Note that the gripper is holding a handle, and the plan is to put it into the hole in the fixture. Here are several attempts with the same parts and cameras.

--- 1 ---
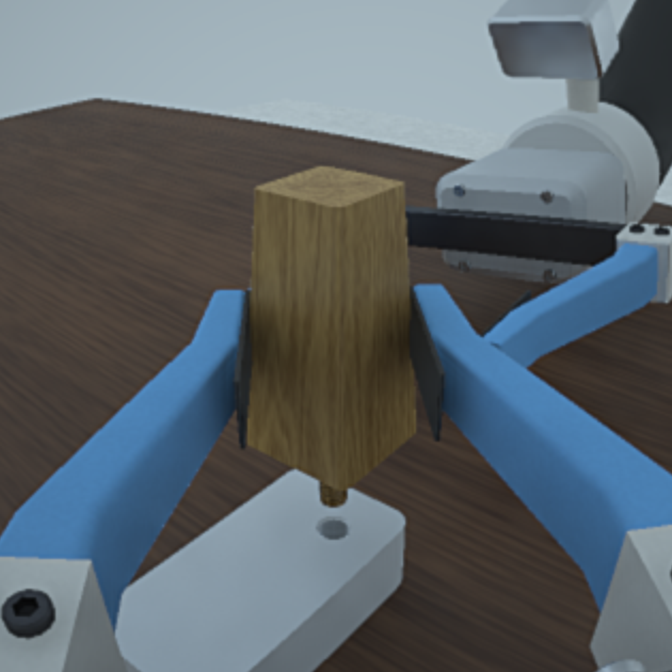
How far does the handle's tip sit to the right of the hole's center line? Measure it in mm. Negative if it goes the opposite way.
0

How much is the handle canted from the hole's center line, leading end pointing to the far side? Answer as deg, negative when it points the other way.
0

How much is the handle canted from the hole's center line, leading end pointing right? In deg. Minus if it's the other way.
0

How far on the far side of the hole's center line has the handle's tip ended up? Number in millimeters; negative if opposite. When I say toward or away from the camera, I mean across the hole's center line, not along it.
0

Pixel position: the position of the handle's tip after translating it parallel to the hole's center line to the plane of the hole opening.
(334, 527)

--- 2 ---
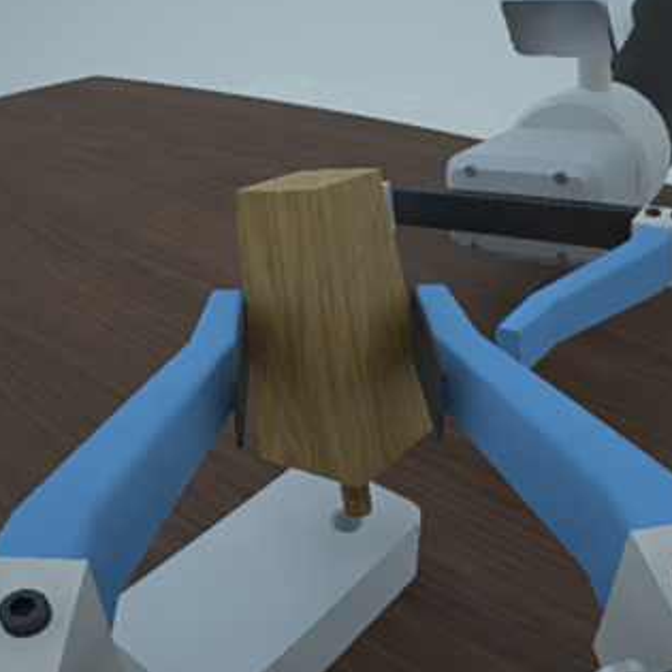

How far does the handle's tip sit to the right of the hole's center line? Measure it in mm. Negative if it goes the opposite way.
2

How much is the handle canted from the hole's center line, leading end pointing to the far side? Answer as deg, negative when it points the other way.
-9

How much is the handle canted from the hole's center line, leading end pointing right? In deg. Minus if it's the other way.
8

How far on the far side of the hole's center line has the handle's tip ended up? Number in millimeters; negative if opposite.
-3

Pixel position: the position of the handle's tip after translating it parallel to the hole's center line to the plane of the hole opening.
(358, 528)

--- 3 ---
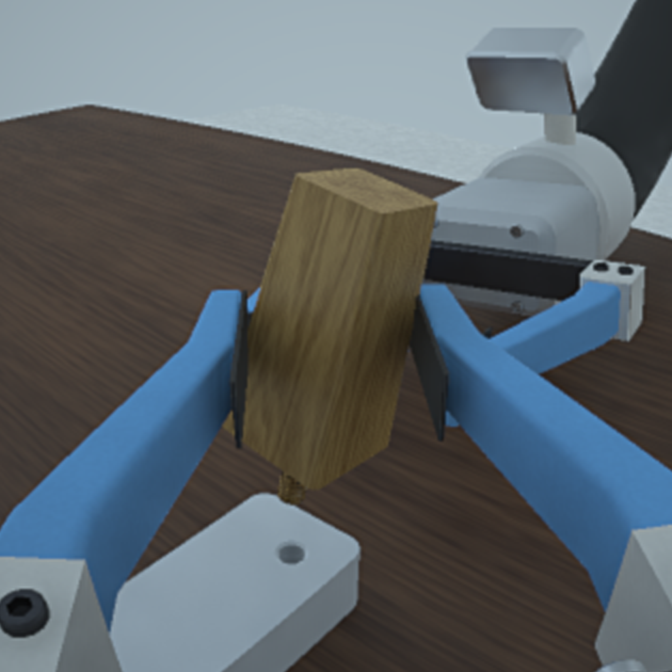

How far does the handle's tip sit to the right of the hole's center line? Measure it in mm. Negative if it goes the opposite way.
0

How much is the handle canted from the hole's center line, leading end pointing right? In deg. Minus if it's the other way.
-11

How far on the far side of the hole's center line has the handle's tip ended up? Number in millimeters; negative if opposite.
-4

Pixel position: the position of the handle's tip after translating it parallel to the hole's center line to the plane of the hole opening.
(292, 563)

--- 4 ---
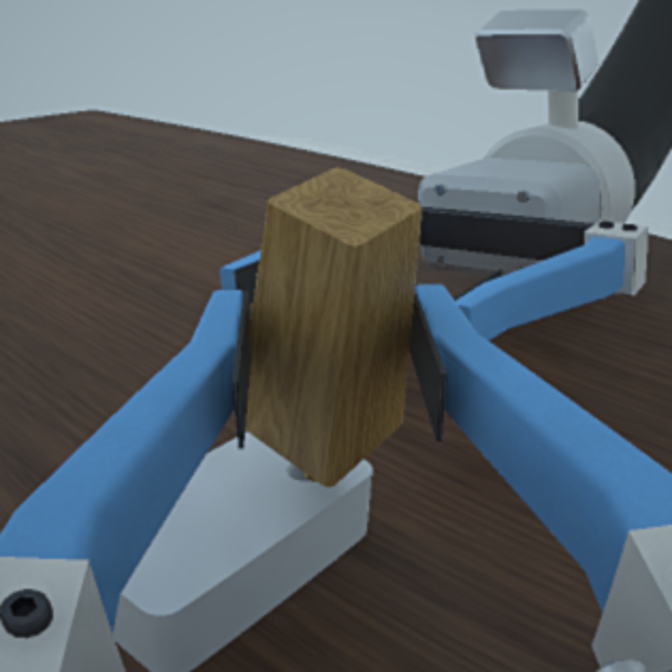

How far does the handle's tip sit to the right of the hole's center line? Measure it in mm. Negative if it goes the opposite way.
3

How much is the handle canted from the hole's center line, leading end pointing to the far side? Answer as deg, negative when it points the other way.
15

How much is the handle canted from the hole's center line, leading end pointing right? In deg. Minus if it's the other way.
-2

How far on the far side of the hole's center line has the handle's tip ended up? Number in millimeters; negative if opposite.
-4

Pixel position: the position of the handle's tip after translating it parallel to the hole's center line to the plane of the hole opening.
(315, 481)

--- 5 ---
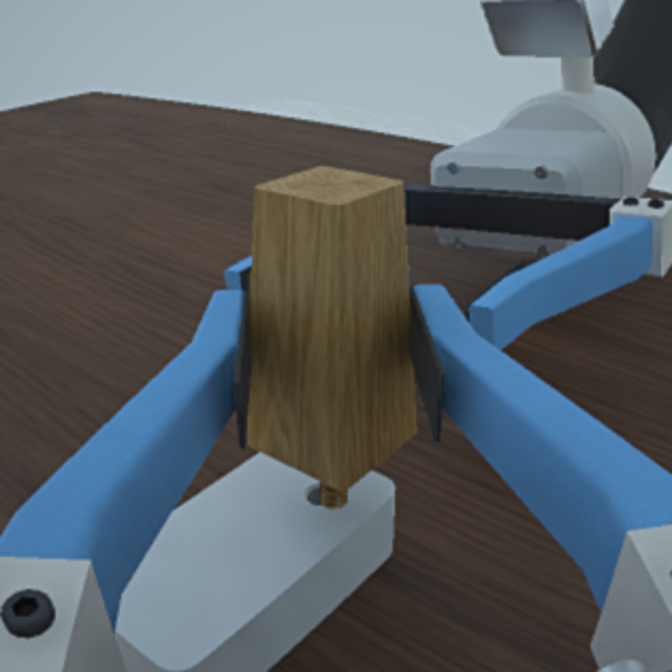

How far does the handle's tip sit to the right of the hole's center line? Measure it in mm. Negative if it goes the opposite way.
2

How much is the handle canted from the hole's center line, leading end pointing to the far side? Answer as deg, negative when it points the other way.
-1

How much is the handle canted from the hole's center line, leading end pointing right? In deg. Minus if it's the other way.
0

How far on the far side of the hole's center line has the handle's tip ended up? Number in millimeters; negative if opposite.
-3

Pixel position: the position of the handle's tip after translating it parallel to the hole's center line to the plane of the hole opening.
(333, 501)

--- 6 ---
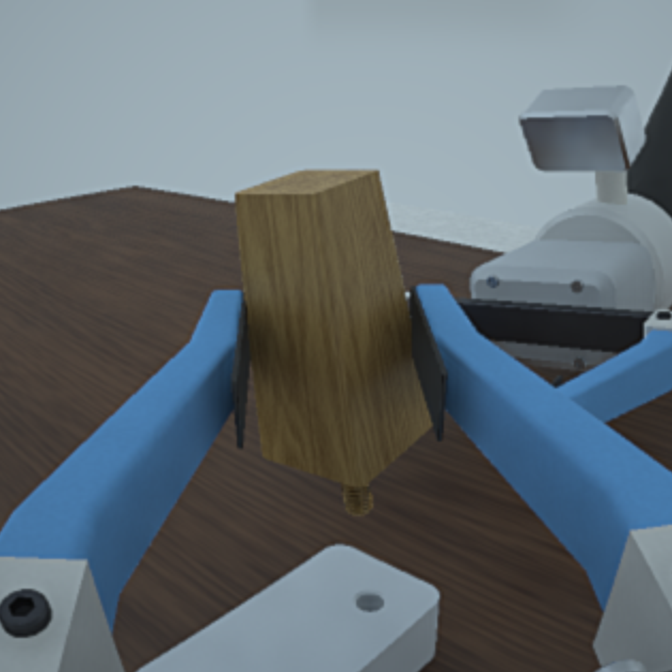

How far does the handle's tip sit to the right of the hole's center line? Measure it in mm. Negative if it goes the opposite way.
-3

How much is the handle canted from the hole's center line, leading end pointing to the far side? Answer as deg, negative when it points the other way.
2

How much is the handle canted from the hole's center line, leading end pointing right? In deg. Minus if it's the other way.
8

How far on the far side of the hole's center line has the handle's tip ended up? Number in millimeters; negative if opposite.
0

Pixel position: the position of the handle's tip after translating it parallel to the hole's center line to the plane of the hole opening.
(359, 601)
